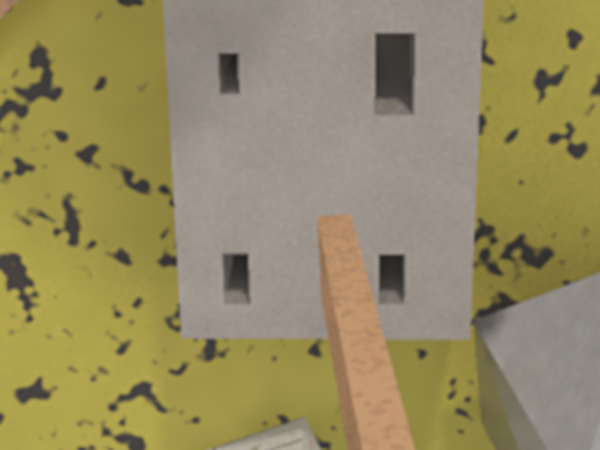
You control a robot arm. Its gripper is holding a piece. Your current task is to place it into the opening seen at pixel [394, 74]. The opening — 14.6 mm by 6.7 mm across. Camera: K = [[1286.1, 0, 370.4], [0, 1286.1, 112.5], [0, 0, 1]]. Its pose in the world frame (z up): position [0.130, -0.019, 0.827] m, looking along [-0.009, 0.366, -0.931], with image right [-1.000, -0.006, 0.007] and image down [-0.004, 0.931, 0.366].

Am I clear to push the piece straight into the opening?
Not yet. Swing the piece's back end 6 deg left and 7 deg to the far side, pivoting on its tip. Twist it 2 deg clockwise, as seen from its back end. Shift the piece 9.5 mm right and 16.2 mm to the near side. Then guide it straight in.
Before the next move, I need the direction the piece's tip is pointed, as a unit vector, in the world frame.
[0.10, 0.12, -0.99]
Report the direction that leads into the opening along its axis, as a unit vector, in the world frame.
[0.00, 0.00, -1.00]
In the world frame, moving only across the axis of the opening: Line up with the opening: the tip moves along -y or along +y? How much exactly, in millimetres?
-y, 16.3 mm
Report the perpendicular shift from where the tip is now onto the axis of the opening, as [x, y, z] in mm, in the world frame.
[-9.3, -16.3, 0.0]
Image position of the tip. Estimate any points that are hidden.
(335, 255)
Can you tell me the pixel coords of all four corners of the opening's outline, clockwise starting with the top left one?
(375, 32), (415, 32), (413, 115), (374, 115)
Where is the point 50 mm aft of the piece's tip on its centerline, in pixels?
(370, 417)
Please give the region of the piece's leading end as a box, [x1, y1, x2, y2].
[320, 216, 350, 293]
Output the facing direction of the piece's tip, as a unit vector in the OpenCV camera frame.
[-0.10, -0.25, 0.96]
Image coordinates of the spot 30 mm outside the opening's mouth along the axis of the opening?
(399, 144)
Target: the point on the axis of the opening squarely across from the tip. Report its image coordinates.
(400, 153)
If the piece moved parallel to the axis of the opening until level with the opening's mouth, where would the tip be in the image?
(339, 164)
